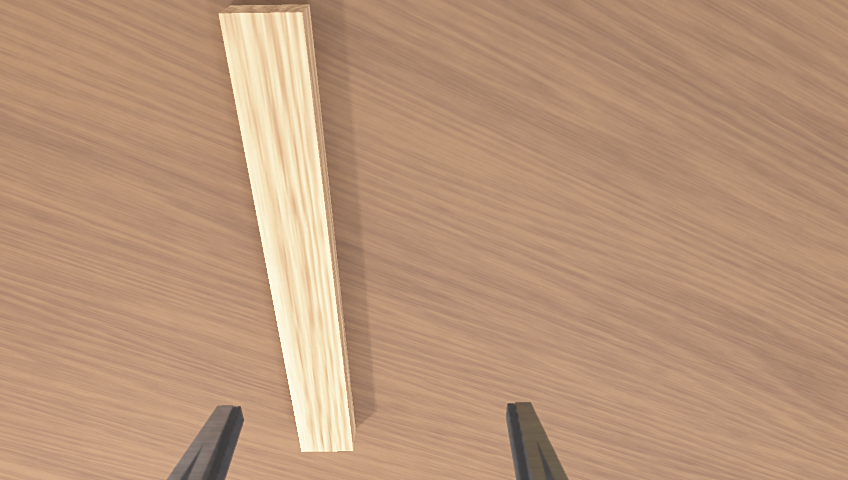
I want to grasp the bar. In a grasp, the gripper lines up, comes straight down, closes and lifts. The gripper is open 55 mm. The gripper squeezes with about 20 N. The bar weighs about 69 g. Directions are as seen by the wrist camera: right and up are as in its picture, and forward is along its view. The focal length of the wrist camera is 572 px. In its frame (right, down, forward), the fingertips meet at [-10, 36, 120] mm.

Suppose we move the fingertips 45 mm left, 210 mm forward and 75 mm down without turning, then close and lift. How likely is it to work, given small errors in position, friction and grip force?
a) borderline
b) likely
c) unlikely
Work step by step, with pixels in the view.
Open fingertips: [280, 432] and [375, 431]
Their height above the table: 12 mm
Way in: clear.
The fingers overlap it by 4 mm from their tips.
Width at the pads: 29 mm
Once gripped, the pads press on it head-on.
Weight: about 69 g
Center of mass: [304, 274], 109 mm horizontally from the middle of where it's gripped
The pads can hold that.
Answer: b
